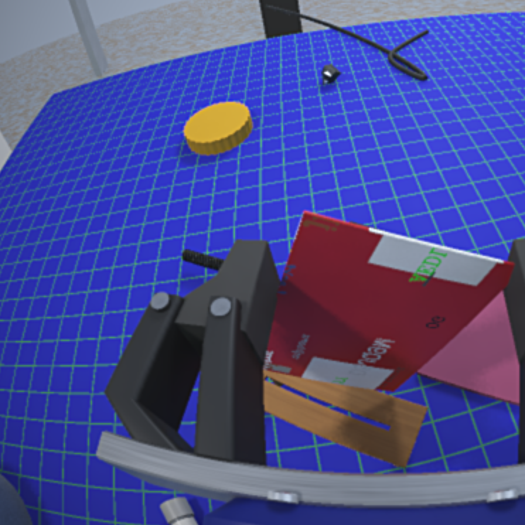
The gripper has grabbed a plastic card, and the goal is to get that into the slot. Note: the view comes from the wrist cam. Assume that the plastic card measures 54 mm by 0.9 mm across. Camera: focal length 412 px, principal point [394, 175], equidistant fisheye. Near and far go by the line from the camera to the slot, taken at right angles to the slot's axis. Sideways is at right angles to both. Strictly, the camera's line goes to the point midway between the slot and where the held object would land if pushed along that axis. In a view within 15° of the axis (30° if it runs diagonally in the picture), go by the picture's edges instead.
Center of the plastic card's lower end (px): [326, 381]
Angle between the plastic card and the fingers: 89°
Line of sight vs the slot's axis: 19°
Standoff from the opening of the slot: 12 mm
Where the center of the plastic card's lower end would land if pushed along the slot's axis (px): [331, 391]
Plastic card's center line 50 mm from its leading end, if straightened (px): [296, 321]

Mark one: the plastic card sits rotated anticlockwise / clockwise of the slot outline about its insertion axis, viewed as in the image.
anticlockwise

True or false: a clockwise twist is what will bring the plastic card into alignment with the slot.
True

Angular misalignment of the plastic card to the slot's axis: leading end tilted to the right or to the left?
Left

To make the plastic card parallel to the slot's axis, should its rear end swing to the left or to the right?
Left

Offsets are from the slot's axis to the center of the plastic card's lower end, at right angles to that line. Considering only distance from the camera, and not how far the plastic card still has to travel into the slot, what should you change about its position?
Move it closer to the camera

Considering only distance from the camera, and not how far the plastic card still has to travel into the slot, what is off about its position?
It is too far from the camera
